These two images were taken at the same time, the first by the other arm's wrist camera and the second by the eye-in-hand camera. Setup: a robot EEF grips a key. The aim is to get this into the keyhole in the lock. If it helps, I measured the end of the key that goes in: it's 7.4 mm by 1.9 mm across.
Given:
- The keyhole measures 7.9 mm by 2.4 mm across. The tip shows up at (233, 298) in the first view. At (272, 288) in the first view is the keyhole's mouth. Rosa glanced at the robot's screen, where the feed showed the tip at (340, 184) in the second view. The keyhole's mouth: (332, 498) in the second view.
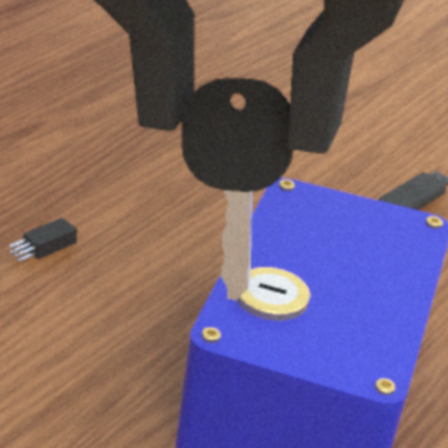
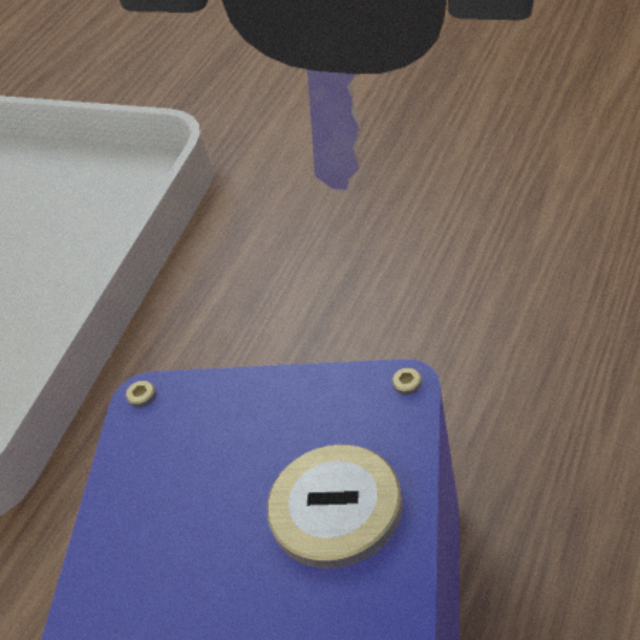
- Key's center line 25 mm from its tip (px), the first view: (235, 195)
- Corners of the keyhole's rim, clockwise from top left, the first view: (259, 282), (287, 290), (285, 295), (257, 287)
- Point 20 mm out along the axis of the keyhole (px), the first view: (283, 228)
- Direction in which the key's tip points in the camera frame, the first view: [0.01, 0.96, 0.27]
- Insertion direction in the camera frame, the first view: [-0.05, 0.82, 0.57]
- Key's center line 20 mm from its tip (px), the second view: (337, 96)
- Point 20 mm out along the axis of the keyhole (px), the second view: (303, 419)
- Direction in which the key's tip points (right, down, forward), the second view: [-0.10, 0.33, 0.94]
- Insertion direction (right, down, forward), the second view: [0.08, 0.59, 0.81]
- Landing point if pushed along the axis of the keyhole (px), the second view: (366, 298)
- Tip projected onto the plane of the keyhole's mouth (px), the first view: (220, 378)

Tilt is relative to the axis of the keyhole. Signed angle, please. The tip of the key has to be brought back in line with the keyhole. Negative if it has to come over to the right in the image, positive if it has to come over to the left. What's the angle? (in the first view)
7.6°

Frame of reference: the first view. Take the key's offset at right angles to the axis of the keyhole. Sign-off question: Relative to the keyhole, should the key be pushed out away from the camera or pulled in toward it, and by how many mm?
Out away from the camera, 40.1 mm

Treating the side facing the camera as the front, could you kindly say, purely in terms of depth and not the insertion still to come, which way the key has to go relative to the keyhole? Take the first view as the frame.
Toward the back

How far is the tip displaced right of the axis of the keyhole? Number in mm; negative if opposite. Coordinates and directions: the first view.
-9.3

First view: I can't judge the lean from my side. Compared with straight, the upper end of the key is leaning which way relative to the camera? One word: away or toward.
away

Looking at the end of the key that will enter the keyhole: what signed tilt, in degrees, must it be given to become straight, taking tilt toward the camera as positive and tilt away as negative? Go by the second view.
18.9°
